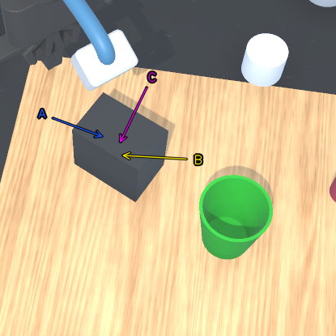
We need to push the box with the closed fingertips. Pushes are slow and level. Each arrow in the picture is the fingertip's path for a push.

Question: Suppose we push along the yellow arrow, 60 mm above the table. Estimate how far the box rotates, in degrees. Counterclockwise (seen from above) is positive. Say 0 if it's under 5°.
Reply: -23

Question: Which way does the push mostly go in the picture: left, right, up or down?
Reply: left
